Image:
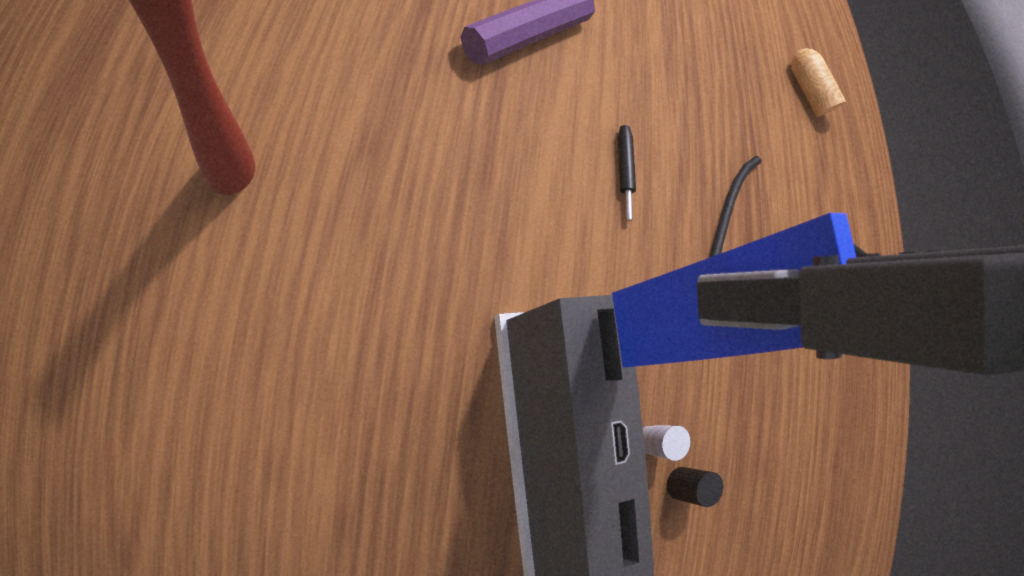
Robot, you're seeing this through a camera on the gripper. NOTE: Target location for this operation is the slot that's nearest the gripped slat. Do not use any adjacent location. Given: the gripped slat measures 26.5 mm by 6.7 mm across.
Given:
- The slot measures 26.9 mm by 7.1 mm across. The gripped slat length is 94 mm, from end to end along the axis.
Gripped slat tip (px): (625, 329)
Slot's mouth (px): (610, 345)
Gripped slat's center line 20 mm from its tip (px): (657, 321)
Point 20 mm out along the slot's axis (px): (639, 339)
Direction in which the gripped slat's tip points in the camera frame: [-0.32, 0.18, 0.93]
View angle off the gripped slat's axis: 32°
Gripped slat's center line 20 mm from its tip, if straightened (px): (657, 321)
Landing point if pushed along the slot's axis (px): (611, 332)
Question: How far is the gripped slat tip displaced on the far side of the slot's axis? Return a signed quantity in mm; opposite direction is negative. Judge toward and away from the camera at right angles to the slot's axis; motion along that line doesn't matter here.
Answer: 2
